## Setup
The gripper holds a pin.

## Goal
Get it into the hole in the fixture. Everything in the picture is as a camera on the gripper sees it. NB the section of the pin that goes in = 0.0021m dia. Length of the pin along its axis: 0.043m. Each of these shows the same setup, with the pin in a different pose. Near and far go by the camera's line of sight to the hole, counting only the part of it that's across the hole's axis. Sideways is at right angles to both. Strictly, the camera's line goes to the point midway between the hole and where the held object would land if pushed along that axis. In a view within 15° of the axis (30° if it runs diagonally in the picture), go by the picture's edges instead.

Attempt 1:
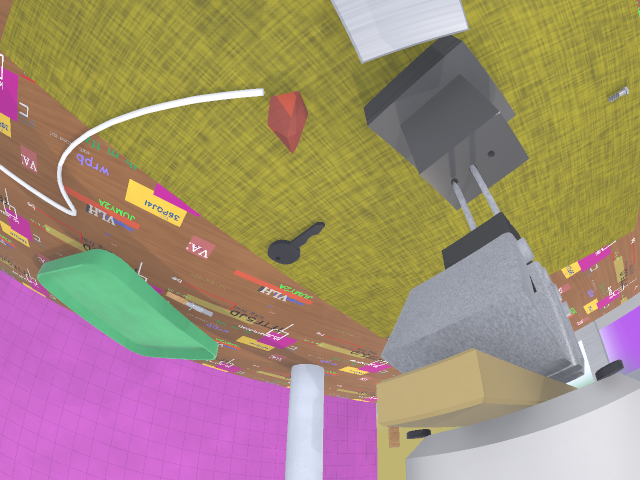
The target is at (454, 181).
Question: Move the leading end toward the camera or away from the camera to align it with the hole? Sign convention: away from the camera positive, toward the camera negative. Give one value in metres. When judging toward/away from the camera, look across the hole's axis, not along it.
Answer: 0.0002
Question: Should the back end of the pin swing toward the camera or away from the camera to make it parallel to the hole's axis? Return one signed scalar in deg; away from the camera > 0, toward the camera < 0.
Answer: 0.3
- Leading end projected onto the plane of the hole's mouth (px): (453, 181)

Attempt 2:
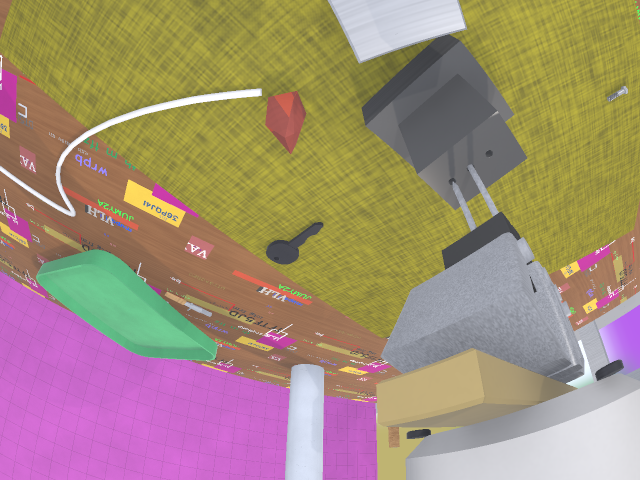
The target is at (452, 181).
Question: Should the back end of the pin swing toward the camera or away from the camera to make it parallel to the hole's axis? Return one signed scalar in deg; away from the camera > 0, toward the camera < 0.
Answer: -0.1
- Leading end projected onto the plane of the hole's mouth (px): (452, 181)

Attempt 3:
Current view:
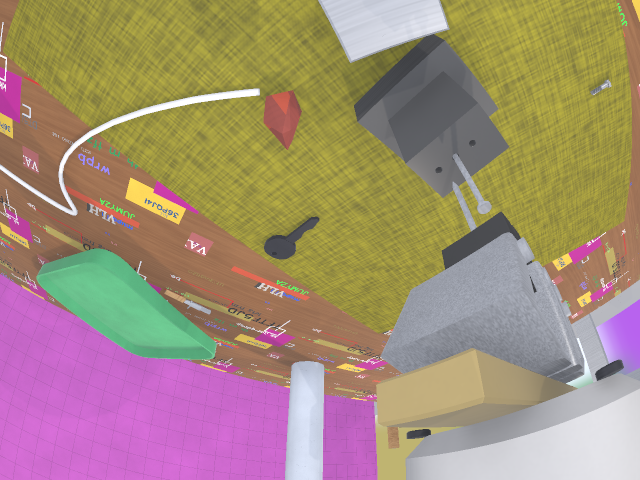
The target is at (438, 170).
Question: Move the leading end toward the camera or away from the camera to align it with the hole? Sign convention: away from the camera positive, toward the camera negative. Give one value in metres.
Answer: 0.0006
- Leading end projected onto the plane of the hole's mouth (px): (444, 165)

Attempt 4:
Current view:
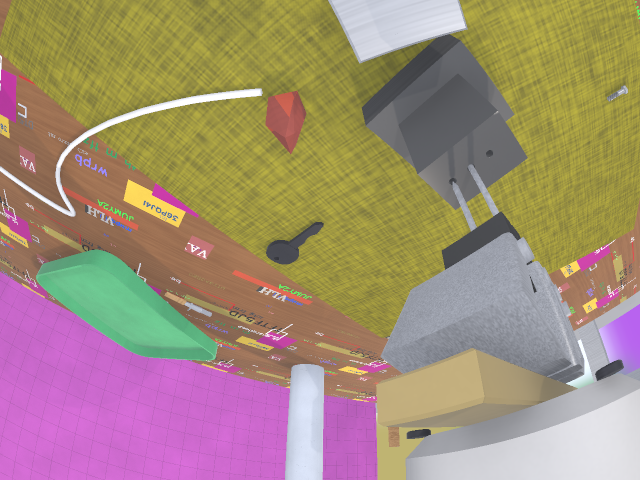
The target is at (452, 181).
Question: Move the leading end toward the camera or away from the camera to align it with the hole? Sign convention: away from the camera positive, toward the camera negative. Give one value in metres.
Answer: 0.0000
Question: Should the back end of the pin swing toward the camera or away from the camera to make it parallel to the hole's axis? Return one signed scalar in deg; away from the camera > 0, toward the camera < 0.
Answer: 0.0
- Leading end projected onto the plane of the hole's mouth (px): (452, 181)

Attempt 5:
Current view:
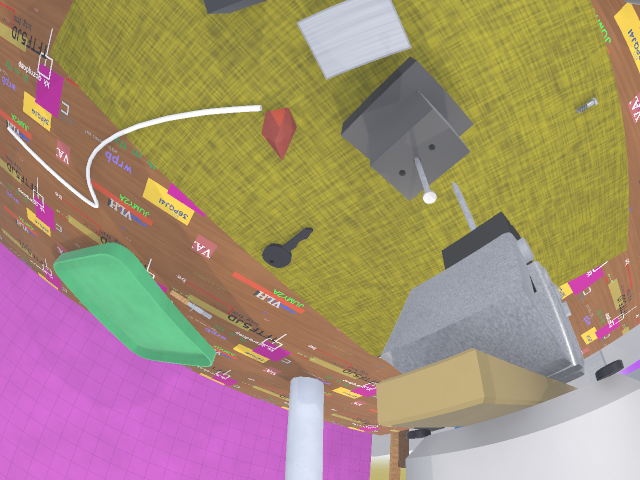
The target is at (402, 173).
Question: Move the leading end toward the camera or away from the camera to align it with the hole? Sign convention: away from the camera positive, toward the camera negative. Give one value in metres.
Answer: 0.0012
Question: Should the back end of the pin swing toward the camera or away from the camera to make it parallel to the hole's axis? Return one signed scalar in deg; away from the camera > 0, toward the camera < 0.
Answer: -9.1
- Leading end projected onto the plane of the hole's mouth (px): (440, 156)

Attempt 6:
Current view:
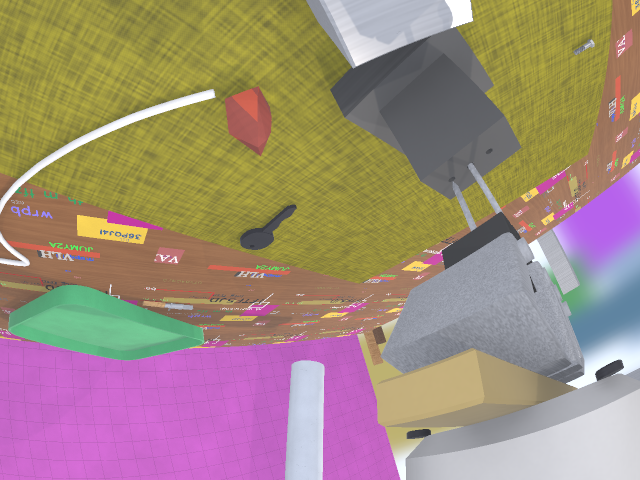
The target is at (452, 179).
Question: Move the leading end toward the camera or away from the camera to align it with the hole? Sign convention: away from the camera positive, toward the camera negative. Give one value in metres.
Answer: -0.0013
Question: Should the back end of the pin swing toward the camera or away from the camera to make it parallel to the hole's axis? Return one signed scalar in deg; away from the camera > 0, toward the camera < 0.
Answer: 20.5
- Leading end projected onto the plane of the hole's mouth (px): (452, 181)
